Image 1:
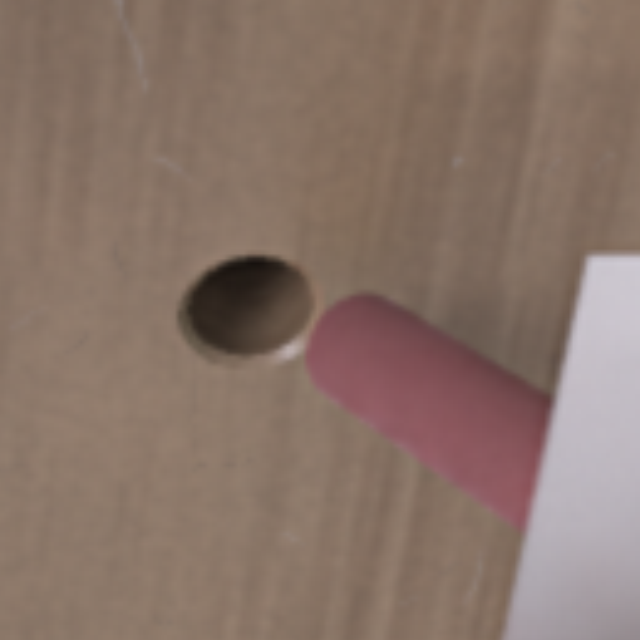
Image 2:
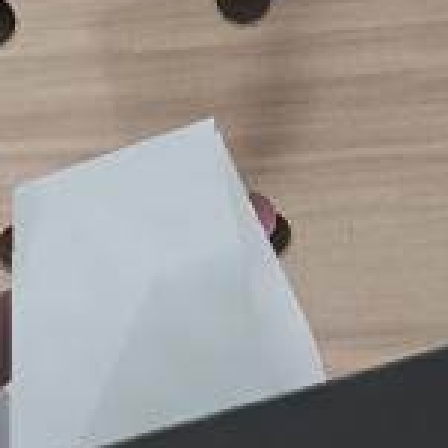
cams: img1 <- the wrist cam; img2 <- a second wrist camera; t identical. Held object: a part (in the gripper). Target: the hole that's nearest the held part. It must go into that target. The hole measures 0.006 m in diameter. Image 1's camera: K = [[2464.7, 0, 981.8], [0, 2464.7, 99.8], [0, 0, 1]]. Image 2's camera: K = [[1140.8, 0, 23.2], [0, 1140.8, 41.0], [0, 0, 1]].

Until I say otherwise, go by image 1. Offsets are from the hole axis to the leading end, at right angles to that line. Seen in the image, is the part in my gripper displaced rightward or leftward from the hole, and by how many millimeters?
Rightward, 5 mm

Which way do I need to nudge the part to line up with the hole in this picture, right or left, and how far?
Left, 5 mm

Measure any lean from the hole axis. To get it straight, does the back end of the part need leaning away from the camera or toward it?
Away from the camera

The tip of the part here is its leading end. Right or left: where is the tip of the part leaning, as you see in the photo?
left

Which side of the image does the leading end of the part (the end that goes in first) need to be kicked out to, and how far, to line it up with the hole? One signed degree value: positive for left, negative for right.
-21°
